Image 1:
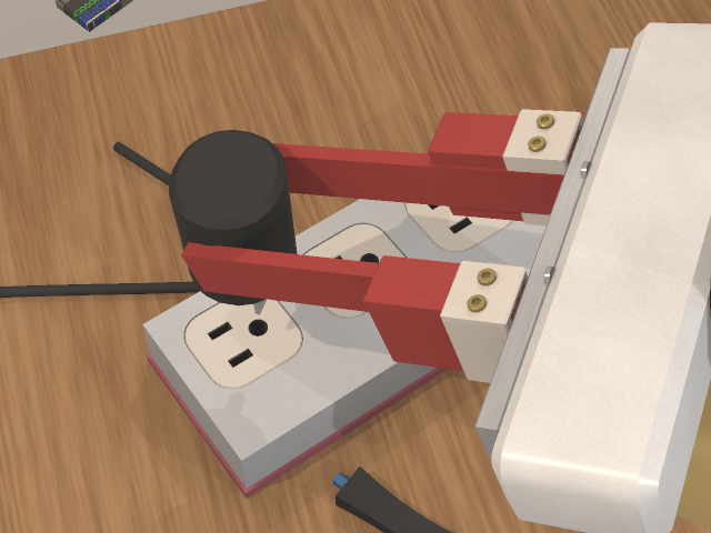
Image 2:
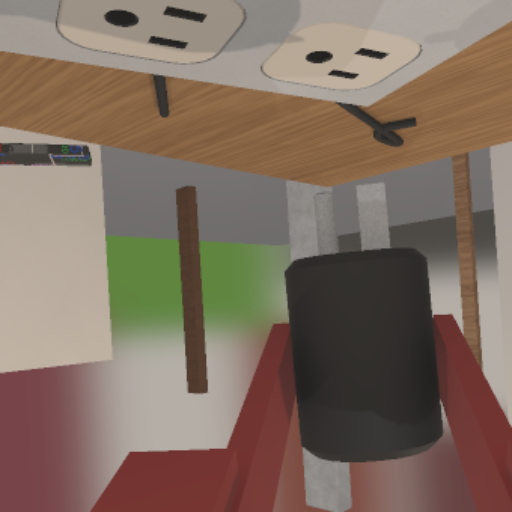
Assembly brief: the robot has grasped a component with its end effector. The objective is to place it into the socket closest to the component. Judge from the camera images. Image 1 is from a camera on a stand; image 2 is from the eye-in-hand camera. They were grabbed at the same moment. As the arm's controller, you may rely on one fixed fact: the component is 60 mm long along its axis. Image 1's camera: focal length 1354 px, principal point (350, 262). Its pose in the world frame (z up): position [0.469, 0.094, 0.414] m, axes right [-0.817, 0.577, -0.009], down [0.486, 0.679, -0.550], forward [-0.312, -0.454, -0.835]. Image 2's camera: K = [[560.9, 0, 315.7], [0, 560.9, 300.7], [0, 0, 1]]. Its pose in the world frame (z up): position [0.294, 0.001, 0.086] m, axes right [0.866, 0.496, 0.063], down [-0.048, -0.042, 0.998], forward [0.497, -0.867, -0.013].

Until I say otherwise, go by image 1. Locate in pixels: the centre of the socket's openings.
(243, 336)

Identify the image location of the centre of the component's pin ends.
(248, 287)

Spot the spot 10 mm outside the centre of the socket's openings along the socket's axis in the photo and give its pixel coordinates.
(241, 321)

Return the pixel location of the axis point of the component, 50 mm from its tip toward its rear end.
(230, 195)

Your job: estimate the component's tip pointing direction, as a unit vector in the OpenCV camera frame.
[0.04, 0.53, 0.85]

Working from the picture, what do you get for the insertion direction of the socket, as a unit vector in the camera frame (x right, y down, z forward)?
[0.01, 0.55, 0.83]

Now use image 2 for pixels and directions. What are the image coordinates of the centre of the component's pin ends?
(347, 190)

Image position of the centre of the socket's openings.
(339, 61)

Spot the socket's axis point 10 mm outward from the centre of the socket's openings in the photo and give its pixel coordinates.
(342, 101)

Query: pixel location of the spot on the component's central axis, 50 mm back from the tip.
(367, 401)

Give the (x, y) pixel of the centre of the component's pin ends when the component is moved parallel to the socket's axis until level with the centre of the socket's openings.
(339, 52)

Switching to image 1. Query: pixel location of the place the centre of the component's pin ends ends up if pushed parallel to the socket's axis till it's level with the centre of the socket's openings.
(256, 340)

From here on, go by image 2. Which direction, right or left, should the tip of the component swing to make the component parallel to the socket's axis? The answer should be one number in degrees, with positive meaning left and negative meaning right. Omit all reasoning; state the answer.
-2

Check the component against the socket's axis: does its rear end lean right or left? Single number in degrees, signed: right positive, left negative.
2

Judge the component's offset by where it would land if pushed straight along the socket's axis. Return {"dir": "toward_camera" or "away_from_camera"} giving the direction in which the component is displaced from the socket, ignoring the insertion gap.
{"dir": "toward_camera"}

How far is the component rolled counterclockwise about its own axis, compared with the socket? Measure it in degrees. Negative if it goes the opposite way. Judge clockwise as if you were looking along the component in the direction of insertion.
34
